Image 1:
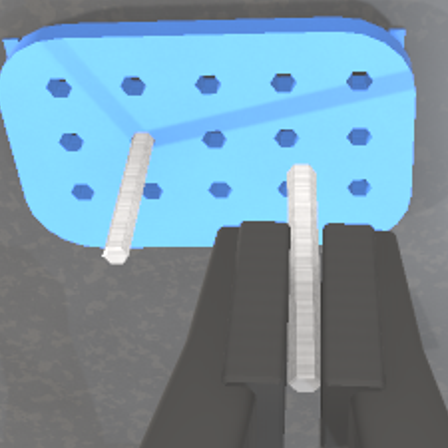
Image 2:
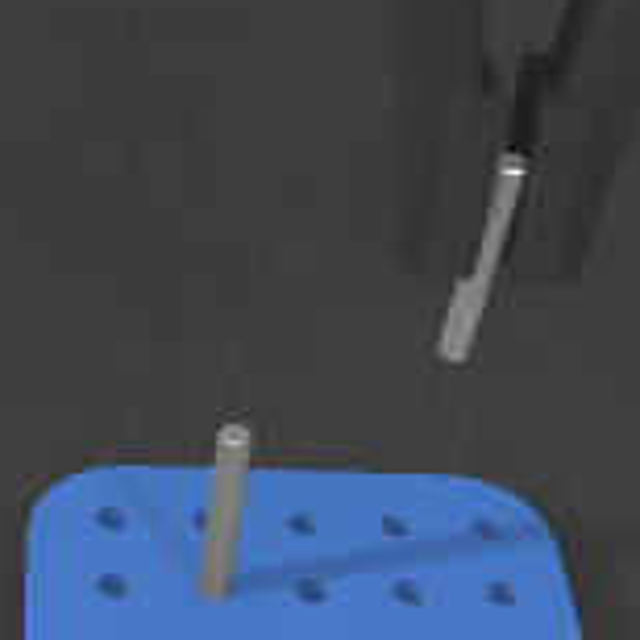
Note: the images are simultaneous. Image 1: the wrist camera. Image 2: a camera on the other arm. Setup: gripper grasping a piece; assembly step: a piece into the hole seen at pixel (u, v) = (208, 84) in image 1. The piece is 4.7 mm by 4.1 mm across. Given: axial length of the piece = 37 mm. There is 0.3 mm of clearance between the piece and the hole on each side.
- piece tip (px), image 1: (301, 170)
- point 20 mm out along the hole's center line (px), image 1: (197, 153)
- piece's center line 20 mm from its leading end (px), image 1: (303, 276)
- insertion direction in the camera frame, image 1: [0.03, -0.55, 0.84]
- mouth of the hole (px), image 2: (302, 523)
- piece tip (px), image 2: (452, 352)
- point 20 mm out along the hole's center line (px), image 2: (320, 427)
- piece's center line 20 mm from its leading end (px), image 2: (483, 252)
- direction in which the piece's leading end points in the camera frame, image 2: [-0.06, 0.62, 0.78]
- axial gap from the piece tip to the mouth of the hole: 31 mm
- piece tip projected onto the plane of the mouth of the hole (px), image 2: (415, 502)
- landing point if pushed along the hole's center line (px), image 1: (302, 60)
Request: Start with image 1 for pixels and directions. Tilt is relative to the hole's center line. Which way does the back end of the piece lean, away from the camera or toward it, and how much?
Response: Away from the camera, 7 degrees.
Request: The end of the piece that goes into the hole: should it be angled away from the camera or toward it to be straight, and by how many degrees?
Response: Away from the camera, 7°
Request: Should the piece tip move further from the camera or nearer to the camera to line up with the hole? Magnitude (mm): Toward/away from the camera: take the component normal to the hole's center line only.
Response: further, 8 mm
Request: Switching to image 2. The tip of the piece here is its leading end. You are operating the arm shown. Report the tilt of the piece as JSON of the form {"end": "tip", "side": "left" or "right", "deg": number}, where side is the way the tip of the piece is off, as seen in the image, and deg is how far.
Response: {"end": "tip", "side": "left", "deg": 3}
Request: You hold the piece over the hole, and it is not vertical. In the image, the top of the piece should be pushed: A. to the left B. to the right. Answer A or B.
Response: A
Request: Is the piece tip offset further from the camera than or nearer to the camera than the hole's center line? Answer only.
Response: further
